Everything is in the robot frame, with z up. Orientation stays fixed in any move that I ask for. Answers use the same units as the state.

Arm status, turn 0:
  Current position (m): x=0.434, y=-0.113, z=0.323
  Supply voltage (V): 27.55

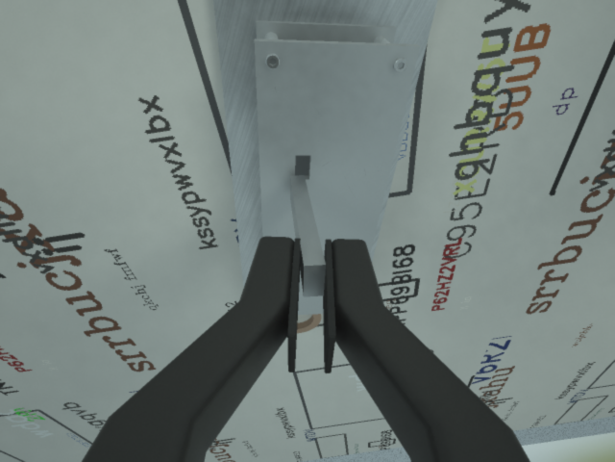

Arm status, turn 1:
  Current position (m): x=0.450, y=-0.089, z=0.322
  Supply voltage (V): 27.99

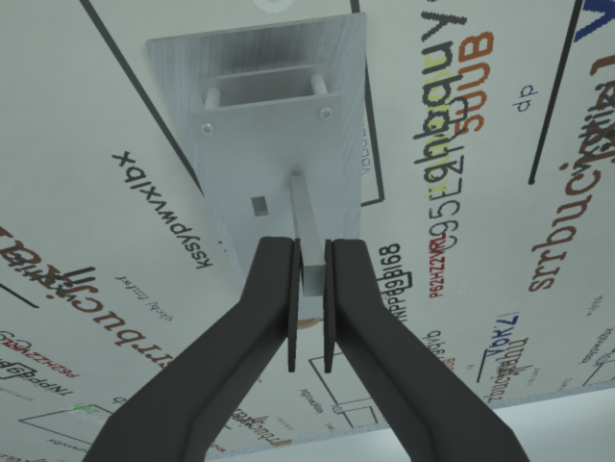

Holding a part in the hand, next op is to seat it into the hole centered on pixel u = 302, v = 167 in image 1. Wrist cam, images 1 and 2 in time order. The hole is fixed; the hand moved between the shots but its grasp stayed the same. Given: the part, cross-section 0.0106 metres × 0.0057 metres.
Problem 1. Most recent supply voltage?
27.99 V
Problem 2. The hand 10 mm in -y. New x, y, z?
x=0.450, y=-0.099, z=0.322
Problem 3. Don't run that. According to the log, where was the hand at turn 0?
x=0.434, y=-0.113, z=0.323
